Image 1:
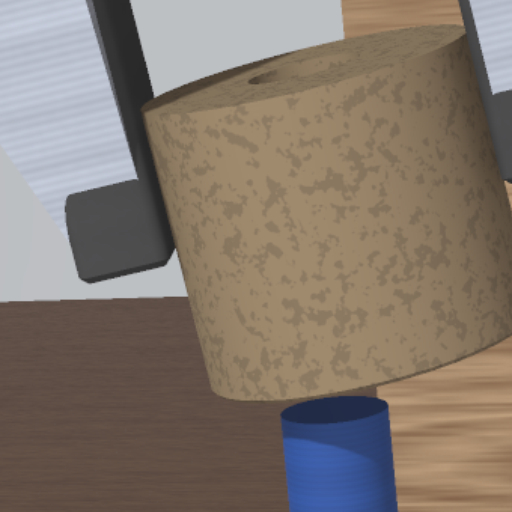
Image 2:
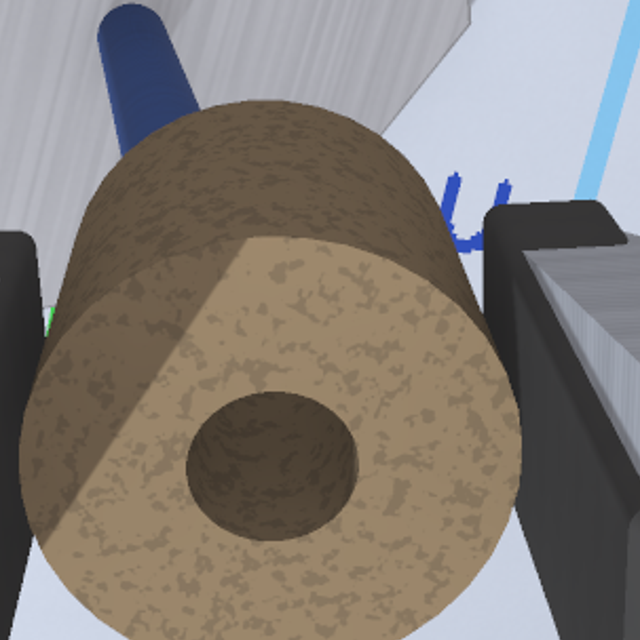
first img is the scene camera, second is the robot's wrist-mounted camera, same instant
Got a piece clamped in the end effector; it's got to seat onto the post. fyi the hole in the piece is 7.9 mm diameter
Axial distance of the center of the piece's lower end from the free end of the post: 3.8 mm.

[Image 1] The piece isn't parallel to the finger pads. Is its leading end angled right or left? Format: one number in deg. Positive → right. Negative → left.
0
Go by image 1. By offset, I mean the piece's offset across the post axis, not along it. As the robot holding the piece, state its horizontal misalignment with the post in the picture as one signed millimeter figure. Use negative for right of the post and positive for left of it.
-3.1 mm
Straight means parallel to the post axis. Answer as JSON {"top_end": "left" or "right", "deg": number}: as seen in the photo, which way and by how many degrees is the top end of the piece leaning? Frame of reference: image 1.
{"top_end": "left", "deg": 9}
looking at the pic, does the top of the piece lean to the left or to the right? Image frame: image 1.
left
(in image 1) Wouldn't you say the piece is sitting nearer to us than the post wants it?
No
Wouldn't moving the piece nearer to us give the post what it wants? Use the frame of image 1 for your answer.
Yes
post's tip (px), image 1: [334, 409]
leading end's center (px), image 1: [373, 348]
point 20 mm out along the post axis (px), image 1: [307, 124]
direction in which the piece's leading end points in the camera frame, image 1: [0.24, 0.97, 0.10]
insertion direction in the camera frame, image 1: [0.09, 0.99, 0.10]
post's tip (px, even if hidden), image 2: [205, 271]
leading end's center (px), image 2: [263, 278]
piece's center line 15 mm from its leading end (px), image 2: [269, 408]
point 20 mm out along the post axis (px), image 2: [258, 438]
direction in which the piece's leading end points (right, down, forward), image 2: [-0.05, -0.30, 0.95]
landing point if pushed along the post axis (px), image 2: [253, 254]
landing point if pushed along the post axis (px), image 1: [378, 403]
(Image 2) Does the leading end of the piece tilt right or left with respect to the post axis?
right
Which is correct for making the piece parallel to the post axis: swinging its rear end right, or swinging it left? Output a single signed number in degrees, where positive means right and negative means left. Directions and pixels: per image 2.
8
